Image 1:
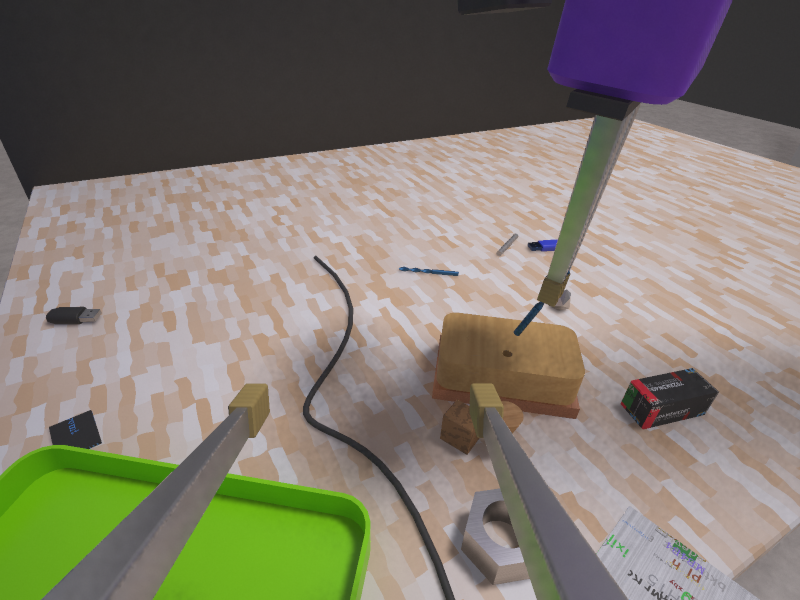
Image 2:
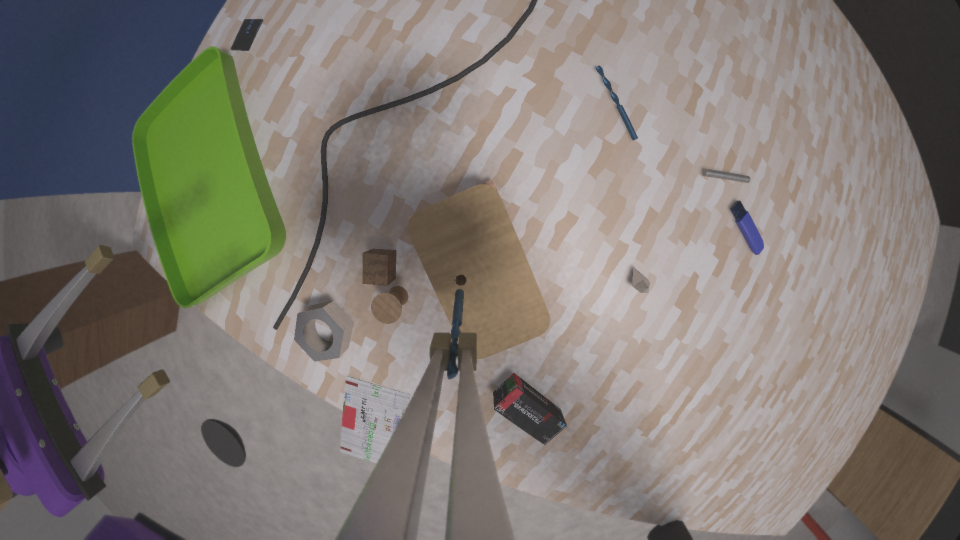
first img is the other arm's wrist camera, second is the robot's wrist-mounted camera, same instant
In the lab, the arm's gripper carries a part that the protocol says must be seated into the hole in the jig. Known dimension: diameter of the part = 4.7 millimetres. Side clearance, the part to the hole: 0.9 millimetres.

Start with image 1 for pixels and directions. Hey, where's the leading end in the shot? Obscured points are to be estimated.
(516, 333)
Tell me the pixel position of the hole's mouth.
(507, 353)
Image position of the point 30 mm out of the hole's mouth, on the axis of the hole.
(515, 319)
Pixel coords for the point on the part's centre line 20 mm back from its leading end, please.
(531, 314)
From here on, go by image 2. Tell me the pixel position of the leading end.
(459, 292)
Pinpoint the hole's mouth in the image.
(460, 280)
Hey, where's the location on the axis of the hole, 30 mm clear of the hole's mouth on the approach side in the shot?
(457, 292)
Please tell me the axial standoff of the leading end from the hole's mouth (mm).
18.8
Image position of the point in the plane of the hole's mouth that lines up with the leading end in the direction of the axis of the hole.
(461, 284)
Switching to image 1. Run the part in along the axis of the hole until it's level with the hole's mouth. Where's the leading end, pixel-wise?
(511, 354)
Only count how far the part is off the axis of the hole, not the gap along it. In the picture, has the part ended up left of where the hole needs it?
No
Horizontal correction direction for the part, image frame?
left
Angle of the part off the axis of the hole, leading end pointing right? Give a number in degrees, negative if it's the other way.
-19
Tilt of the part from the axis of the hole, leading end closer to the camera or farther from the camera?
farther
